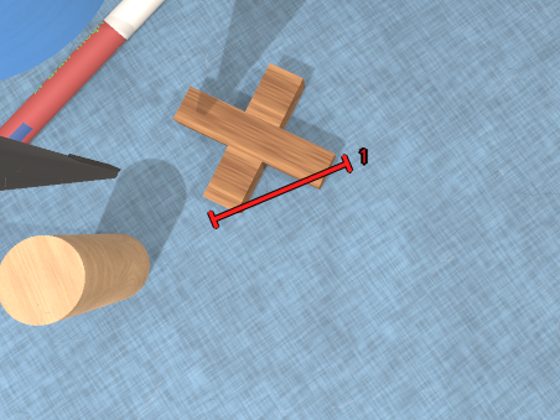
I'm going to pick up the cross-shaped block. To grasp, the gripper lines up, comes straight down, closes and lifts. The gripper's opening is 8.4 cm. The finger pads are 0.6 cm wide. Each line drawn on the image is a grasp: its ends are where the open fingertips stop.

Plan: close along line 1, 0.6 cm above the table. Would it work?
No
